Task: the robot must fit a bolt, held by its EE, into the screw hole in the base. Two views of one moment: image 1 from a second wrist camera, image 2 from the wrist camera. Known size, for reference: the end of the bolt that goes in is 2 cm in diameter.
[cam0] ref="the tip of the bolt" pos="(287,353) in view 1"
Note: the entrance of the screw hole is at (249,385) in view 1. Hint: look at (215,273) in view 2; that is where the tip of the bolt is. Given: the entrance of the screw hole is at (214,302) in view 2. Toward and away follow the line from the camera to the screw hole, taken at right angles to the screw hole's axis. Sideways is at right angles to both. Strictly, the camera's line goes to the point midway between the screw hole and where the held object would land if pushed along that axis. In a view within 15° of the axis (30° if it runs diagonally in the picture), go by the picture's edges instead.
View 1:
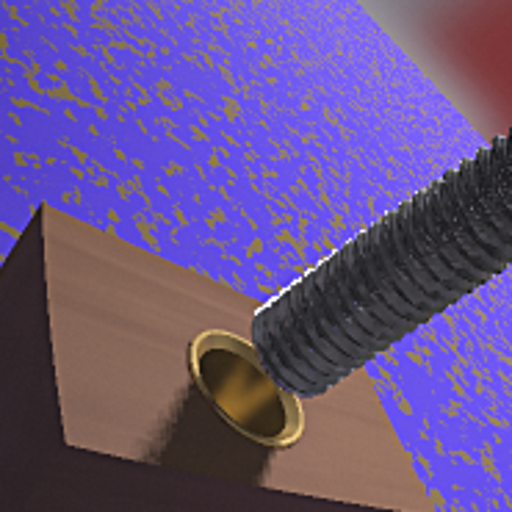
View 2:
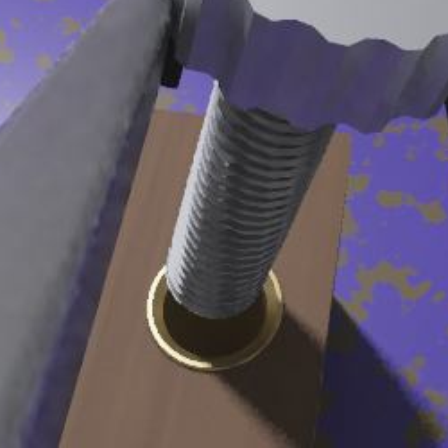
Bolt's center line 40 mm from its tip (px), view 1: (451,236)
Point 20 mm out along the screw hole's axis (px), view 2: (211,255)
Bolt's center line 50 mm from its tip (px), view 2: (264,137)
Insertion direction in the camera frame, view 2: [-0.05, 0.64, 0.76]
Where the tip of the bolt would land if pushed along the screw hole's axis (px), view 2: (216,295)
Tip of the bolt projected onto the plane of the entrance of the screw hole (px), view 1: (255,387)
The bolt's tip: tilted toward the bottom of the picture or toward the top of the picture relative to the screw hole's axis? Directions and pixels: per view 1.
Up
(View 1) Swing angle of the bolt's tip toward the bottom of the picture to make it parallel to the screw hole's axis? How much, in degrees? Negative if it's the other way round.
8
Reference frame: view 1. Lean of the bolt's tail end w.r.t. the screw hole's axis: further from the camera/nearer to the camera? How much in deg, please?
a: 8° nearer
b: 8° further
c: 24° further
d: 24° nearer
a
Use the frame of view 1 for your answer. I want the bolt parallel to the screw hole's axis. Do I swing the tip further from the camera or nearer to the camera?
Nearer
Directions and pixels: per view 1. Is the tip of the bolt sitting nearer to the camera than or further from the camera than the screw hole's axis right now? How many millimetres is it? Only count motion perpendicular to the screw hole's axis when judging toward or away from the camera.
Further, 1.0 mm
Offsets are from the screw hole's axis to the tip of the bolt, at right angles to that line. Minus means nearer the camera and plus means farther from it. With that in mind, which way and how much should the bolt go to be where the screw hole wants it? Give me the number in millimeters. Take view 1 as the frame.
-1.0 mm
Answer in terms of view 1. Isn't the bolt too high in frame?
No
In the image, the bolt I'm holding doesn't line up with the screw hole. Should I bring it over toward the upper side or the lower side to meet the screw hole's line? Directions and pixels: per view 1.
upper
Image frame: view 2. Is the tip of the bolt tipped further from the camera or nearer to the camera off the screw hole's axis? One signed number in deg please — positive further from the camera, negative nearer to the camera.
3
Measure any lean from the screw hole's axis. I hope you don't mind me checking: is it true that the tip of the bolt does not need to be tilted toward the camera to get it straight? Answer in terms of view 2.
No
